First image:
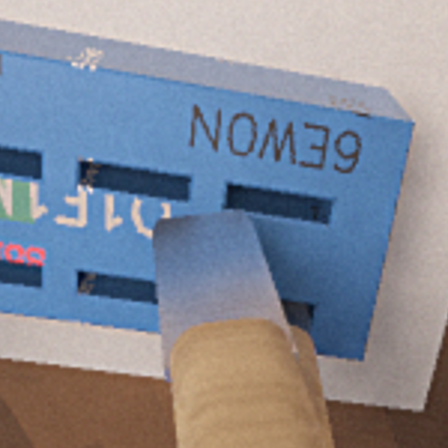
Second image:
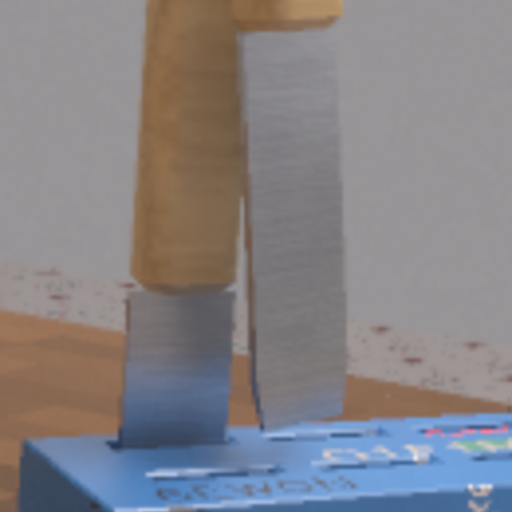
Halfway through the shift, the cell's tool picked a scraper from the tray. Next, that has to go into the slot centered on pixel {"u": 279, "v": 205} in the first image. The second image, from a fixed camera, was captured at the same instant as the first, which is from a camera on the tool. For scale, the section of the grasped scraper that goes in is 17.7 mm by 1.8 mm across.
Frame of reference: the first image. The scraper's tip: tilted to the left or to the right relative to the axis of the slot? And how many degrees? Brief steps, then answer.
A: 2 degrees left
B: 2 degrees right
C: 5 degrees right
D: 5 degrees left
Tip at (199, 216)
50 mm back along its center line: (223, 328)
If it were straight, that would be at (190, 314)
The difference has a component of 32.0 px to the right
At about 7.12 px/mm, that's 32.0 / 7.12 = 4.5 mm
Its tail end leans asin(4.5 / 50) = 5° that way, so its tip points to the left
Answer: D

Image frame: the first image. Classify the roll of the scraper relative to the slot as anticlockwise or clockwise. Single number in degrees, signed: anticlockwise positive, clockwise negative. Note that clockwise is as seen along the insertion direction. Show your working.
Across its tip, its midline runs from (158, 221) to (239, 212)
Matched to the slot, that would run from (158, 211) to (239, 221)
So it's rolled about 13° anticlockwise
Answer: +13

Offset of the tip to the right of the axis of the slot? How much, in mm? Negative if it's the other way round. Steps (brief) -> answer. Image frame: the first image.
Tip at (199, 216), slot at (279, 205)
Gap along the axis ≈ 6.4 mm
Pushed straight in, it lands at (200, 207)
Its miss has a component of 79.0 px to the left
Scale that way ≈ 5.29 px/mm
Offset = 79.0 / 5.29 = 14.9 mm
Answer: -14.9

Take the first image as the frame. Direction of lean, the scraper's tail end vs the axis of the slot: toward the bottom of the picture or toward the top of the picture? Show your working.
Tip at (199, 216)
50 mm back along its center line: (223, 328)
If it were straight, that would be at (190, 314)
The difference has a component of 15.5 px toward the bottom of the picture
At about 7.0 px/mm, that's 15.5 / 7.0 = 2.2 mm
Its tail end leans asin(2.2 / 50) = 3° that way, so its tip points toward the top of the picture
Answer: down
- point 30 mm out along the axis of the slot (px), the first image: (287, 253)
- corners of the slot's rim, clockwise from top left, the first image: (227, 184), (333, 201), (329, 225), (224, 209)
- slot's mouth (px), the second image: (217, 472)
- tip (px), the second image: (301, 422)
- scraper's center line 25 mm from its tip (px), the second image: (296, 266)
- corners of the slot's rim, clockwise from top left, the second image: (149, 473), (273, 465), (283, 472), (158, 480)
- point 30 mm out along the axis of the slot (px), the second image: (229, 279)
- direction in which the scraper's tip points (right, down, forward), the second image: [0.03, 1.00, 0.05]
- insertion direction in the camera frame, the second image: [-0.07, 1.00, 0.03]
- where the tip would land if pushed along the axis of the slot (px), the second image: (299, 462)
